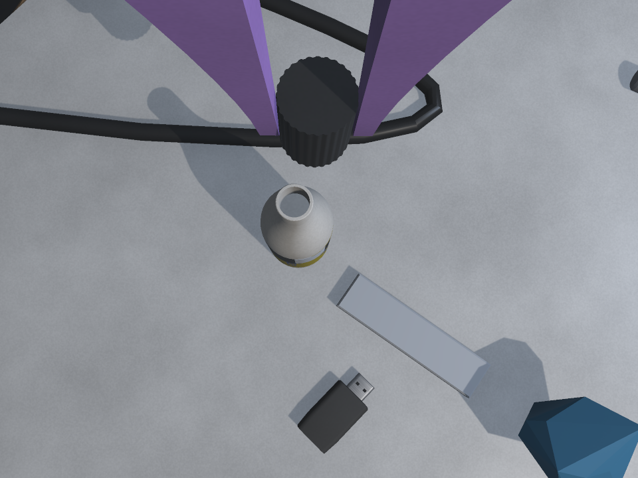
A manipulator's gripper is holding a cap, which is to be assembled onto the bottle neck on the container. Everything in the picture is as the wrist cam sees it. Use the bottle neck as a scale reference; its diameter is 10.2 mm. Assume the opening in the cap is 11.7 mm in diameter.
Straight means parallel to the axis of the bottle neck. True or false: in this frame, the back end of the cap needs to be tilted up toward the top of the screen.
False
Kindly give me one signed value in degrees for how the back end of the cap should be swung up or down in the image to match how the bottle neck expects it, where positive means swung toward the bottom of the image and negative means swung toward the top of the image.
+2°
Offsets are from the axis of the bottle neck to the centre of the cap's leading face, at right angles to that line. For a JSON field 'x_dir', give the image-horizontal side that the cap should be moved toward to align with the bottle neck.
left
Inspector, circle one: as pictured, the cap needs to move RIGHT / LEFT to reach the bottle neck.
Left
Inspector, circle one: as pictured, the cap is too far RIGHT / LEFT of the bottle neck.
Right
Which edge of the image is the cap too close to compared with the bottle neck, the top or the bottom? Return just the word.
top
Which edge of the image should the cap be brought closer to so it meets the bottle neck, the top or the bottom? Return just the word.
bottom
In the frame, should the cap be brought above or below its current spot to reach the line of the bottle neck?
Below
